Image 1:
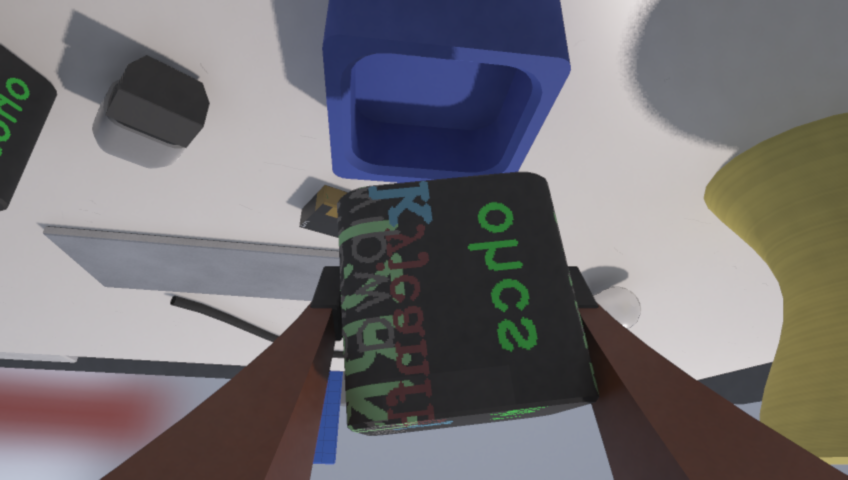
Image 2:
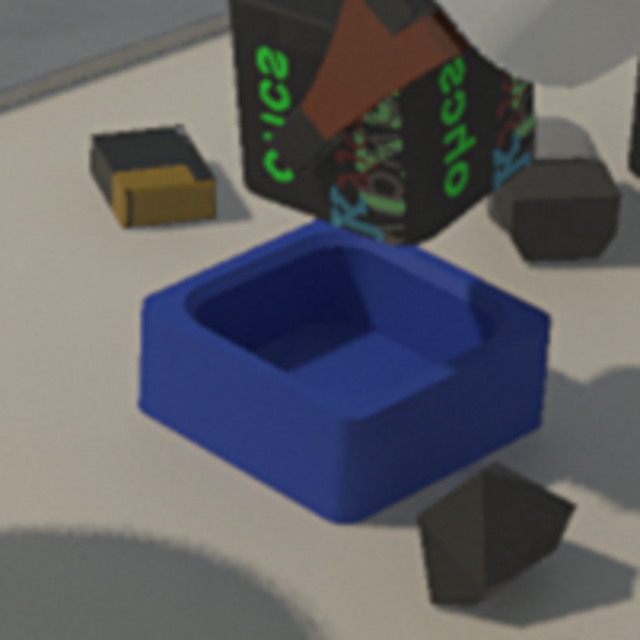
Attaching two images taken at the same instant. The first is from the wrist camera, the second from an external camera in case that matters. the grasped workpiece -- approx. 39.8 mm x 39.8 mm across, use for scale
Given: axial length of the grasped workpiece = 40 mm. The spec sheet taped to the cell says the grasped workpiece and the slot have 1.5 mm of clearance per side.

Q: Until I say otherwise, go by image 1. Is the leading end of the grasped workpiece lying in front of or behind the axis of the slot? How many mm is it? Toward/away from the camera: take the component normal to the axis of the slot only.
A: 7.9 mm in front
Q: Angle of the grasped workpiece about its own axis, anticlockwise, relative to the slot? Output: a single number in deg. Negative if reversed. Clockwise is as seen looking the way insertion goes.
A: +7.0
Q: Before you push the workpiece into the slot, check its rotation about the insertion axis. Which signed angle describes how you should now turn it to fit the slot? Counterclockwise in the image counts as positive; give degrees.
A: -7.0°
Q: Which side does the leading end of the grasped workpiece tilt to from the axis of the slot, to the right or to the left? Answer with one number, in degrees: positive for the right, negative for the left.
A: -6.9
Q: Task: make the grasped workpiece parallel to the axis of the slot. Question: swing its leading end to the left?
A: no
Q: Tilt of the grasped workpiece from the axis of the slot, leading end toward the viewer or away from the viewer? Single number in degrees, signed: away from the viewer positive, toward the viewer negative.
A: -2.8
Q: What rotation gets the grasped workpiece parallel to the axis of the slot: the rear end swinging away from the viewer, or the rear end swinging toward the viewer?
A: toward
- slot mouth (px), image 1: (434, 128)
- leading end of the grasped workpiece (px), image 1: (440, 224)
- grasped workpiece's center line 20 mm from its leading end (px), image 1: (452, 315)
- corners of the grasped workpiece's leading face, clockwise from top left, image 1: (335, 188), (550, 168), (514, 249), (360, 265)
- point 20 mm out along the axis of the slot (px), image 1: (434, 196)
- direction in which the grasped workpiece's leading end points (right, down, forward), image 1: [-0.11, -0.91, 0.39]
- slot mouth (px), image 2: (346, 310)
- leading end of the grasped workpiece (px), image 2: (389, 169)
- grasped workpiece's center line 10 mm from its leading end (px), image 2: (386, 119)
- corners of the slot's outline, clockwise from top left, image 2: (175, 303), (343, 227), (517, 317), (349, 400)
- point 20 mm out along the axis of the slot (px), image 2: (352, 211)
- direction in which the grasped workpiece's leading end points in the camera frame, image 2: [0.10, 0.83, 0.56]
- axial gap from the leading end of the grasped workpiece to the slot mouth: 31.8 mm
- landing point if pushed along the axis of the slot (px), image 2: (378, 328)
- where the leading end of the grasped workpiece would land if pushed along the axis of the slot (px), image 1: (440, 107)
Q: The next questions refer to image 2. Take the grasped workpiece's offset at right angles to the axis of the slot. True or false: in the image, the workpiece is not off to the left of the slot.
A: True
